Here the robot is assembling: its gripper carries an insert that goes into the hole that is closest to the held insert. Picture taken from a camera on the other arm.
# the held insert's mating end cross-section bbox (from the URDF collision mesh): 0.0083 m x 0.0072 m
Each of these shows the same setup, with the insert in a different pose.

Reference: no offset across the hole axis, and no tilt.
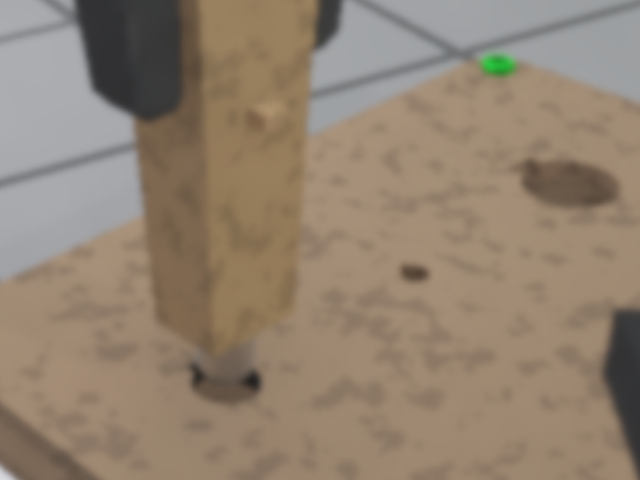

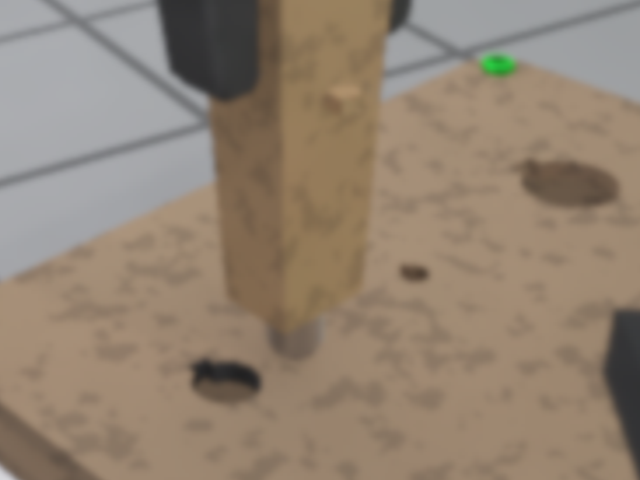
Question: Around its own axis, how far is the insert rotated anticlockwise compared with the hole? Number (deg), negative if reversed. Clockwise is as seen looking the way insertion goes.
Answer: -1
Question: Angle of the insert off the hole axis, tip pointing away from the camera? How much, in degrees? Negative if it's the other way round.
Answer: +1
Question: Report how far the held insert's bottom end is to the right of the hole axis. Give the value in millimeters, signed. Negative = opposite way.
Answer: +8
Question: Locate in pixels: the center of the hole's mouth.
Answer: x=226, y=381
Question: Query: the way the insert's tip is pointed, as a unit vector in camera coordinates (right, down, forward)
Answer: [0.05, 0.93, 0.37]

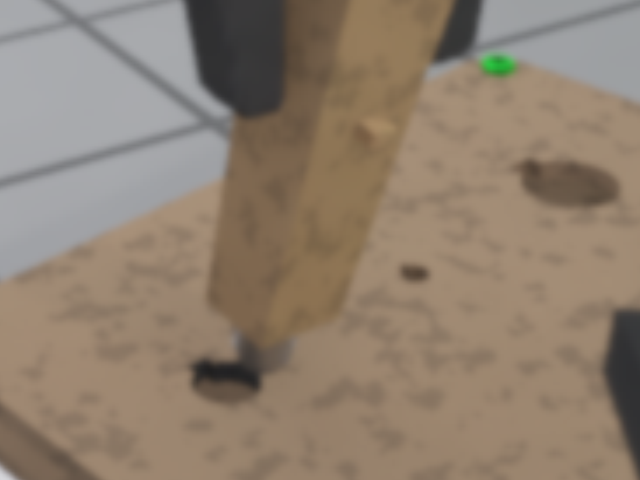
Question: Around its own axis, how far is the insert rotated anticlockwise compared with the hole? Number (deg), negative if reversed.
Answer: -1
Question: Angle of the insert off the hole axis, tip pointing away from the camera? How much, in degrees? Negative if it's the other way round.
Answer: +2
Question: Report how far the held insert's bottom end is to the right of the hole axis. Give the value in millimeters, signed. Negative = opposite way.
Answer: +4
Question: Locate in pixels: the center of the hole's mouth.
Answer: x=226, y=381
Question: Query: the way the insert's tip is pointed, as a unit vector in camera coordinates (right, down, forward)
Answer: [-0.16, 0.90, 0.40]

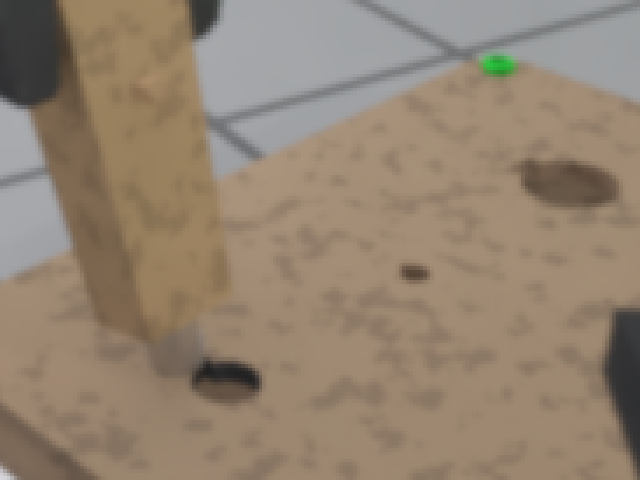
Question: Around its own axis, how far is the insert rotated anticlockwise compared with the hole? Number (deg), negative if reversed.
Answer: +1
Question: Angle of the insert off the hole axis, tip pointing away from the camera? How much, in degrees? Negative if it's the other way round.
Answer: -7
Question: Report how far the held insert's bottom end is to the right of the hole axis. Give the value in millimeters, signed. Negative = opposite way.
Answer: -6
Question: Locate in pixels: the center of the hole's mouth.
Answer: x=226, y=381
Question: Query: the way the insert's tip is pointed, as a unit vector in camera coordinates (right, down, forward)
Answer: [0.23, 0.95, 0.21]

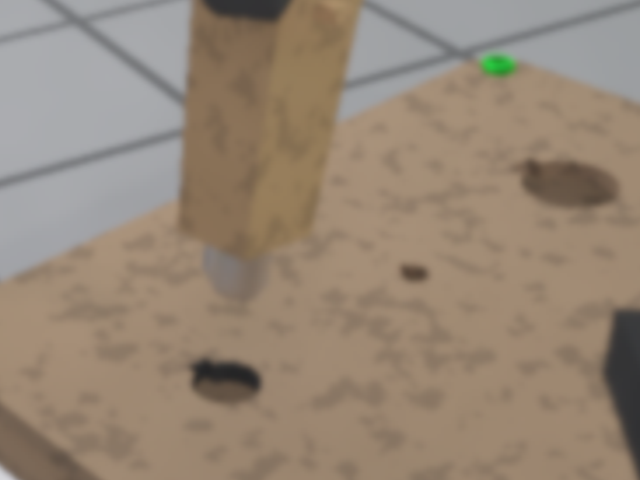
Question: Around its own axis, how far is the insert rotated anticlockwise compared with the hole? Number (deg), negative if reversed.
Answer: +7
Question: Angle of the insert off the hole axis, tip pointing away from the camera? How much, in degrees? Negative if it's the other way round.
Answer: -8
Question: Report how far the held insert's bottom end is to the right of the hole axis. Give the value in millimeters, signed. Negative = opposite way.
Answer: +1
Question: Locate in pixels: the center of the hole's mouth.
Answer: x=226, y=381
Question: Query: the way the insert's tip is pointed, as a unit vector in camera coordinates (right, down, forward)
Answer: [-0.11, 0.97, 0.23]

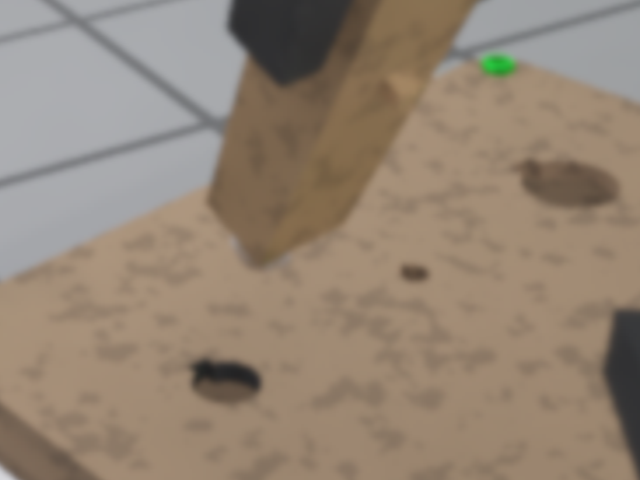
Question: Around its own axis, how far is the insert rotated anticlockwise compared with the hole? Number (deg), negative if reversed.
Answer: -2
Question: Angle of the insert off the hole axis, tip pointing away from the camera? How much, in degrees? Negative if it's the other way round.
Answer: +21
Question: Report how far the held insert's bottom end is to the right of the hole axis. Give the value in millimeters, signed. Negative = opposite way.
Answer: +4
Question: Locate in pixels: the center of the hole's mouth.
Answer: x=226, y=381
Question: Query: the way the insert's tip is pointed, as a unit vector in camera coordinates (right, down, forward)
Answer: [-0.19, 0.72, 0.67]

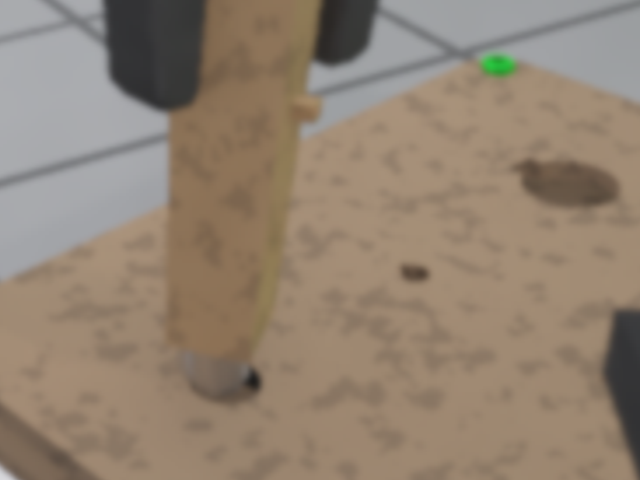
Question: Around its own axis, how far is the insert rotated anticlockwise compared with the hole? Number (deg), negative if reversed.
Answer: +32
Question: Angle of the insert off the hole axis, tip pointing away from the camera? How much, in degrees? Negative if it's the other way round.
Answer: -5
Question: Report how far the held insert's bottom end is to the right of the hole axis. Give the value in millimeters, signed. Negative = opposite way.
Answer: -1
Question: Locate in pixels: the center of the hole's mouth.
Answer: x=226, y=381
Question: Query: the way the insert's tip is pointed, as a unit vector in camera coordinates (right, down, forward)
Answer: [-0.05, 0.96, 0.28]

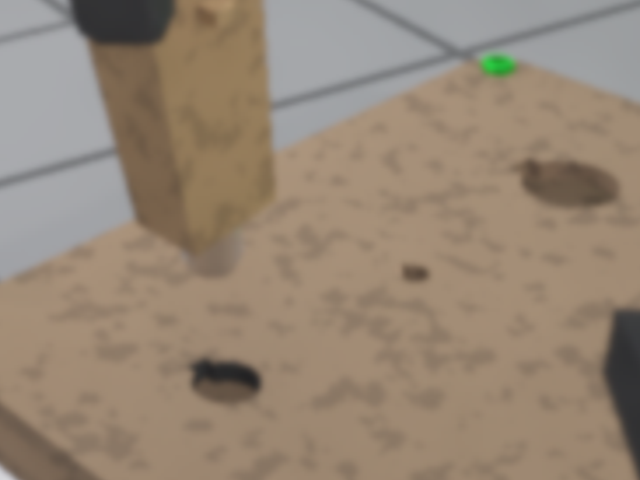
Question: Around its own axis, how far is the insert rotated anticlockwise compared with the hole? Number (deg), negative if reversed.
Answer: 0
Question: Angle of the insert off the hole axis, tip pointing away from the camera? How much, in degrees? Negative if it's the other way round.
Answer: +6
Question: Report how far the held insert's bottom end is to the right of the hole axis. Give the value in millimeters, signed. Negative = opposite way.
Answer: -1
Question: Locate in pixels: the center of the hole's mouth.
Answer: x=226, y=381
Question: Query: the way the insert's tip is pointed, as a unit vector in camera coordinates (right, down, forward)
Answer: [0.17, 0.88, 0.44]
